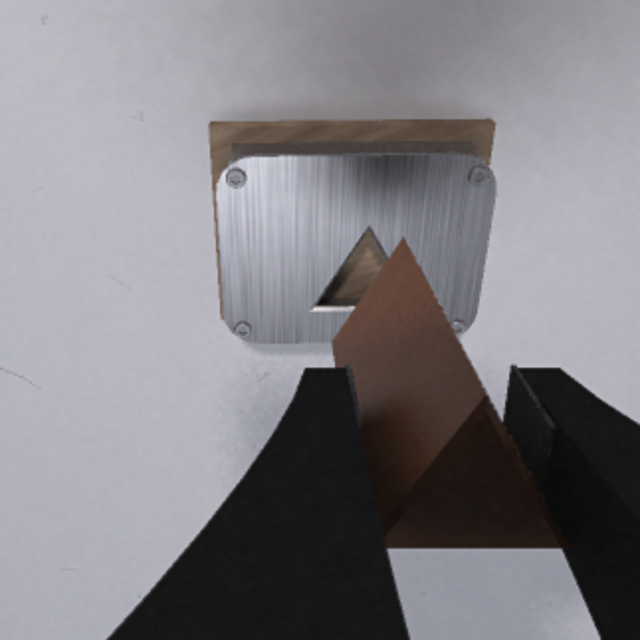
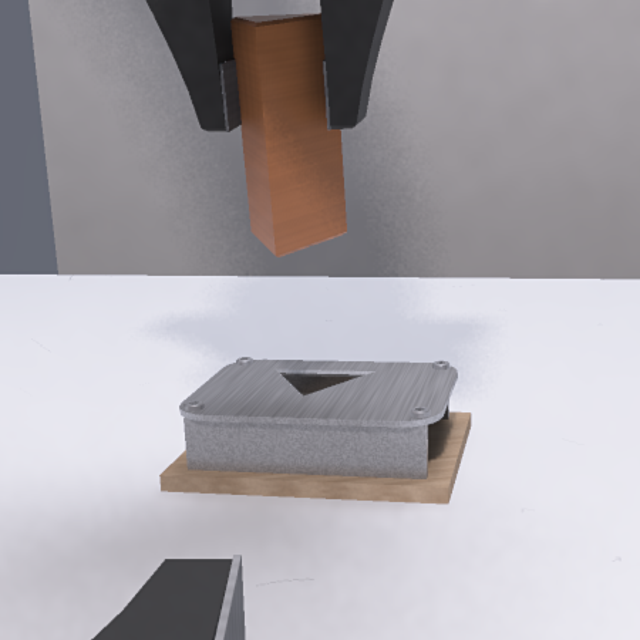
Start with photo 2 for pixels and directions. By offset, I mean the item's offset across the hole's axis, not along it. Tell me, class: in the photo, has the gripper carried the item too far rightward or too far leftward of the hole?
It has carried it too far leftward.

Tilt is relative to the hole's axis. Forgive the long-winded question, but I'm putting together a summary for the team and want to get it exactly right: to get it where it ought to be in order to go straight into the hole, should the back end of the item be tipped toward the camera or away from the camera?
Away

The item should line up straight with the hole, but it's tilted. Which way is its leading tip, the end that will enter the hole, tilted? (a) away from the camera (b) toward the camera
a

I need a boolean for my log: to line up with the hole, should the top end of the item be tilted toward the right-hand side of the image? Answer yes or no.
yes

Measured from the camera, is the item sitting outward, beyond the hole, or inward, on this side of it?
Inward

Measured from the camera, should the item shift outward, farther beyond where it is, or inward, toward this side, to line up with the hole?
Outward
